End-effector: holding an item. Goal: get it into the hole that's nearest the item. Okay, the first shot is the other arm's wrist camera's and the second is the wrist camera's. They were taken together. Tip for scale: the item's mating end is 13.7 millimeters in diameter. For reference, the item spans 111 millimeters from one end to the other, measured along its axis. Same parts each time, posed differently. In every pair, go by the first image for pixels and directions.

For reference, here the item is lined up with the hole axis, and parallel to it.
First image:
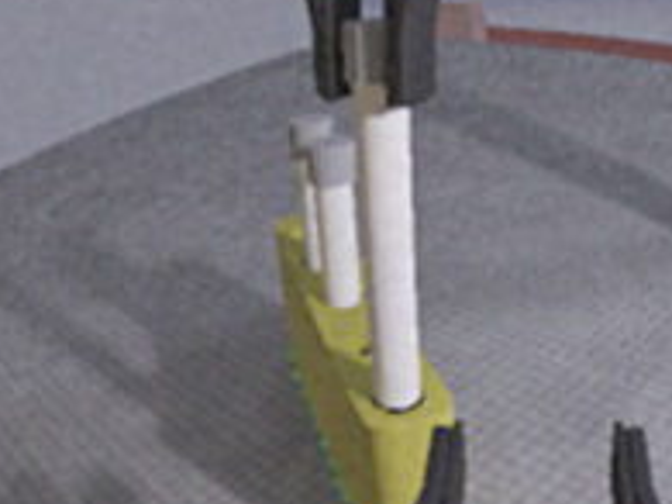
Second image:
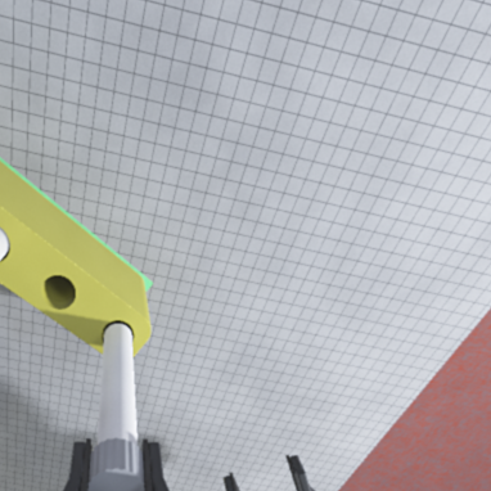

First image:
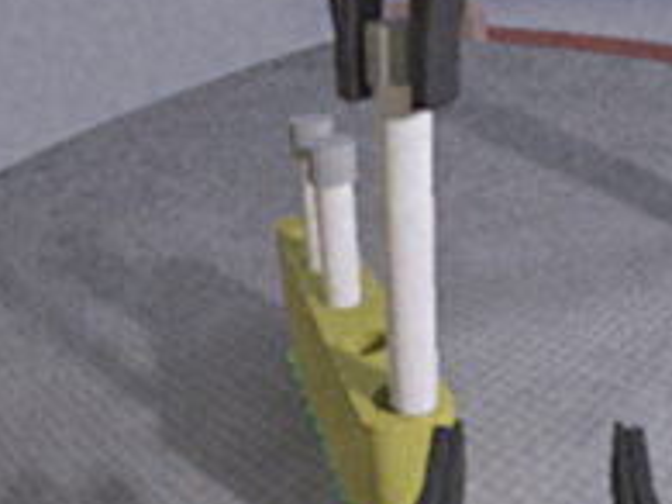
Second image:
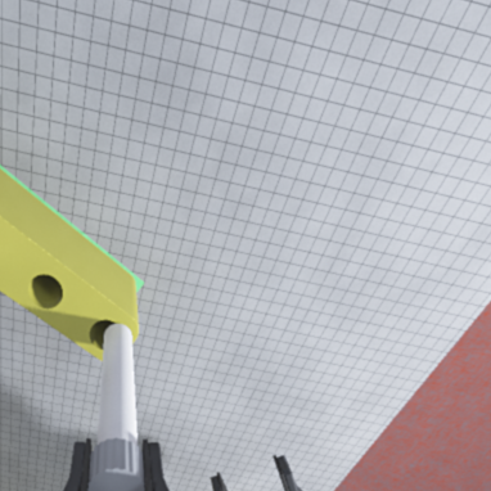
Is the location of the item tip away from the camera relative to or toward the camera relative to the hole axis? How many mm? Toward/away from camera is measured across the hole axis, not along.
Toward, 3.9 mm
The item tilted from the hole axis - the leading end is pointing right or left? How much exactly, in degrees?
Left, 0.4°
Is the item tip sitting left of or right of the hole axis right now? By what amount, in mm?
Right, 4.9 mm
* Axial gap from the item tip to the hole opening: 0.2 mm
